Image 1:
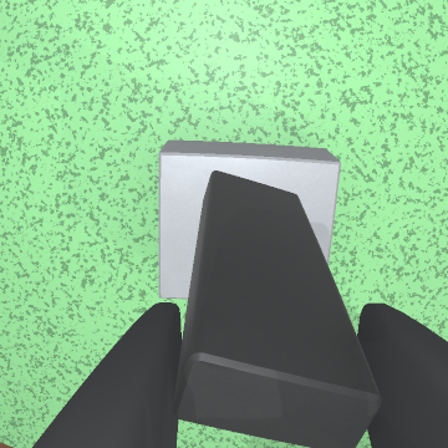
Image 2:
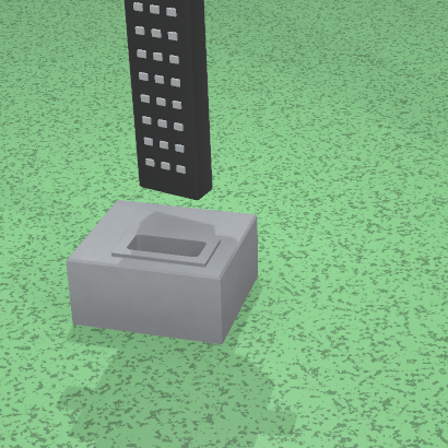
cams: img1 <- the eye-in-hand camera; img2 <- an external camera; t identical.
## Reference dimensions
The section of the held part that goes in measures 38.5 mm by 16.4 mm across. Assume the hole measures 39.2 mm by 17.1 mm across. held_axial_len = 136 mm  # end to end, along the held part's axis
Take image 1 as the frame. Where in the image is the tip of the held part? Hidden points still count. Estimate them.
(250, 199)

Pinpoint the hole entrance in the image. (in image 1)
(256, 262)

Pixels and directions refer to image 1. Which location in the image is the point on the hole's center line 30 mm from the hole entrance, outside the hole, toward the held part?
(260, 289)

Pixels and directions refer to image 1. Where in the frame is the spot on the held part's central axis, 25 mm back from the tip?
(253, 218)

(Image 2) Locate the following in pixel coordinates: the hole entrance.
(166, 245)

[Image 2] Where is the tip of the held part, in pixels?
(175, 188)

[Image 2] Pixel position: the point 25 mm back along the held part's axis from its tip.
(173, 145)

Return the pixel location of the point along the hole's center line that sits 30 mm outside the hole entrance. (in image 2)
(163, 193)

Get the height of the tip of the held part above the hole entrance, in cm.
1.6 cm

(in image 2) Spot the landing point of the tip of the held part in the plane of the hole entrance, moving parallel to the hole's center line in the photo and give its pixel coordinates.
(177, 214)

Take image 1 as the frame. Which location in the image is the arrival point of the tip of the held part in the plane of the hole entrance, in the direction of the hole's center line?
(249, 190)

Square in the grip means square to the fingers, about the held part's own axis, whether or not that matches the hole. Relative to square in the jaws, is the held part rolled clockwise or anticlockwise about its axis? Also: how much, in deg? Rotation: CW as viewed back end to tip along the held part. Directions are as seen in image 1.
clockwise, 16.6 deg

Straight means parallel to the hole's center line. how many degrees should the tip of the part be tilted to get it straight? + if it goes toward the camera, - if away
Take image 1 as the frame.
-1.7°

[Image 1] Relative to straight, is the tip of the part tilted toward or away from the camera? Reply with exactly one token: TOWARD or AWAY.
TOWARD

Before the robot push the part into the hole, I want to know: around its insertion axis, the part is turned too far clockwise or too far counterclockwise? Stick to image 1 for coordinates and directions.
Too far clockwise

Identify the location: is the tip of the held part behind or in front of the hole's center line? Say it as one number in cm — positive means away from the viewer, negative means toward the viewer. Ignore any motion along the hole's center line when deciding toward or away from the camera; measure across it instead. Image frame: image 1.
-3.6

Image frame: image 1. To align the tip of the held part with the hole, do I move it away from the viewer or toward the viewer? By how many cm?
away, 3.6 cm

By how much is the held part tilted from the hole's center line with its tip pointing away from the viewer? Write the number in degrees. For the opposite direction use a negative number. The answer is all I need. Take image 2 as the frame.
1.6

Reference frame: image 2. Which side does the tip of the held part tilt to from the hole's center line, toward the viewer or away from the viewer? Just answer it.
away
